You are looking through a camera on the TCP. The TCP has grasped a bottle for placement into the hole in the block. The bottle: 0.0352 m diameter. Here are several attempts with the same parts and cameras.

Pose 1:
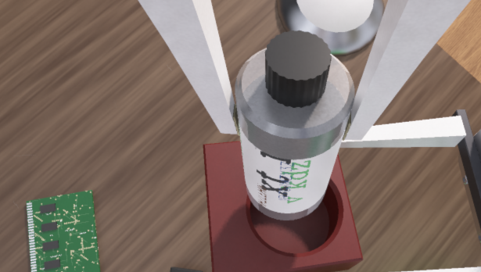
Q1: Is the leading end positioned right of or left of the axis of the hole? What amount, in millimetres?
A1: left, 7.7 mm
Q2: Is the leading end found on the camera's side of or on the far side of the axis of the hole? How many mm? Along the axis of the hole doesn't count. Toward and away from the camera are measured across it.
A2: far side, 2.4 mm
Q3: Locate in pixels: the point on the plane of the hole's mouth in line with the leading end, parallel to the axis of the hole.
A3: (281, 196)

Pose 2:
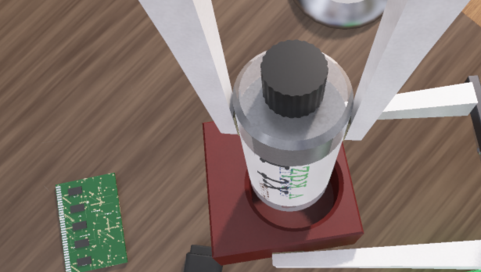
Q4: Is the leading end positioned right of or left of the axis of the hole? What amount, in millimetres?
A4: left, 2.5 mm
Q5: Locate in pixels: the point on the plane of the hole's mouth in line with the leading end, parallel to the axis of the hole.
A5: (289, 181)

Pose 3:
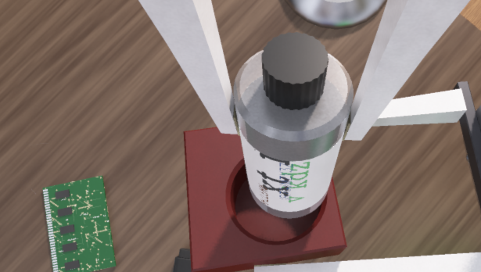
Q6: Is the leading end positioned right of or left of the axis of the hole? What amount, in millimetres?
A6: right, 5.6 mm
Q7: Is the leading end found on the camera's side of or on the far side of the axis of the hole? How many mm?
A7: far side, 2.7 mm
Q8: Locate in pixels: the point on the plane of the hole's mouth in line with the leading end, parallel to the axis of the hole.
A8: (288, 187)

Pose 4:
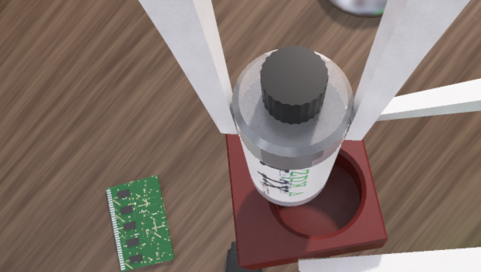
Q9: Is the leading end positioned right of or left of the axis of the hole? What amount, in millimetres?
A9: left, 8.9 mm
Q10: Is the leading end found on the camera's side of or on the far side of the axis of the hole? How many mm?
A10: far side, 9.2 mm
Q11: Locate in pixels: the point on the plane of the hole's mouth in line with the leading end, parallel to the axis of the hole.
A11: (292, 176)

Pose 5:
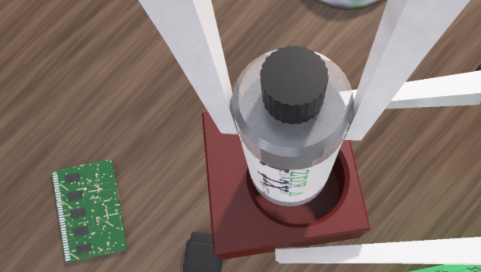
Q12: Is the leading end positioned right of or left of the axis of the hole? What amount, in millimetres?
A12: left, 4.3 mm
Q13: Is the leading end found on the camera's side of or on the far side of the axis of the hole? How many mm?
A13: far side, 2.1 mm
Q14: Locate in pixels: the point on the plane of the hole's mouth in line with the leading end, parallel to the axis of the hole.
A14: (289, 169)

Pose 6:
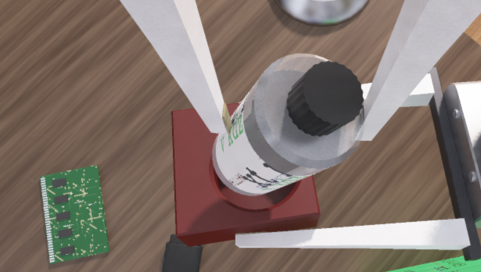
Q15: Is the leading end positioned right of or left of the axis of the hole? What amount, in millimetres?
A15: left, 1.9 mm
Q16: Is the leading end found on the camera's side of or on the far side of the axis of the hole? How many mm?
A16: camera's side, 3.4 mm
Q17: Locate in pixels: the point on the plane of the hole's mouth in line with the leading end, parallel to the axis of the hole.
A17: (253, 172)

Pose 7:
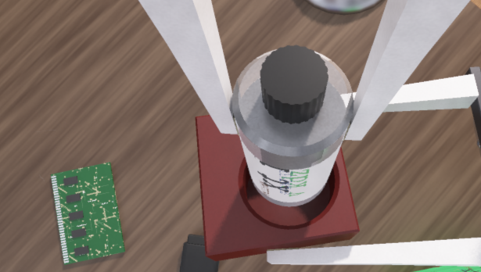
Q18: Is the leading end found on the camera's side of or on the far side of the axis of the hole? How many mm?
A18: far side, 2.5 mm
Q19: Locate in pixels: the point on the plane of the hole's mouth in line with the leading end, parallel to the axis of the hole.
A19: (289, 172)

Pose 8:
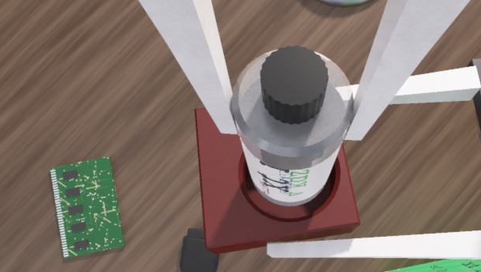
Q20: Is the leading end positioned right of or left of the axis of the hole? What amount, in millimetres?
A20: 0.0 mm
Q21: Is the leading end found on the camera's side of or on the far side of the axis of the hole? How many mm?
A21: 0.0 mm
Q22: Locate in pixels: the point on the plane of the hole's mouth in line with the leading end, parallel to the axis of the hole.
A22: (289, 170)
